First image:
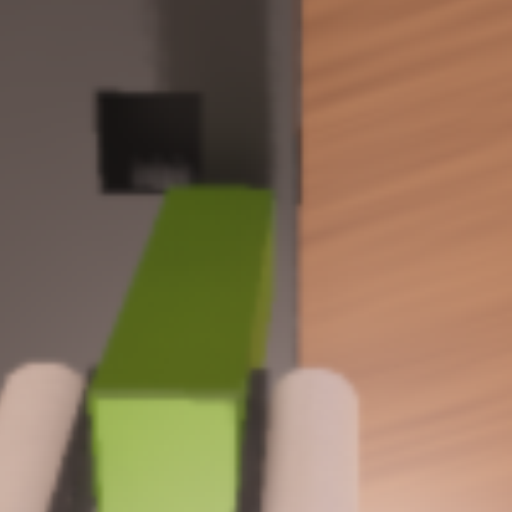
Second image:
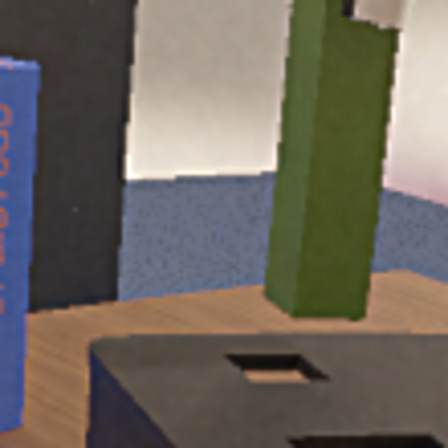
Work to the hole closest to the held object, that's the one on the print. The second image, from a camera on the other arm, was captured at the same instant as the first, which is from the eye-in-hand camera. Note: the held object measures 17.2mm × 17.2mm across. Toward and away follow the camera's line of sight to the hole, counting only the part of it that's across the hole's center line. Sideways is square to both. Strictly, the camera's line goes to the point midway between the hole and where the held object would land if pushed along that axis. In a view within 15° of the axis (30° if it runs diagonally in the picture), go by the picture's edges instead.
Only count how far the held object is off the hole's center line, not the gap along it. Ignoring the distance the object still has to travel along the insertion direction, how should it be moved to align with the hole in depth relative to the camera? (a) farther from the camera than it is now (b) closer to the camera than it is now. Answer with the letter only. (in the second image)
b

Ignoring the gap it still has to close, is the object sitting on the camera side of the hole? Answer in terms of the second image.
No

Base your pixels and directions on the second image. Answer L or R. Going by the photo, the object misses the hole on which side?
R

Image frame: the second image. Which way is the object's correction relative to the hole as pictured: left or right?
Left

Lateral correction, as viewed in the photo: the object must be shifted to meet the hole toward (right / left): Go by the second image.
Left
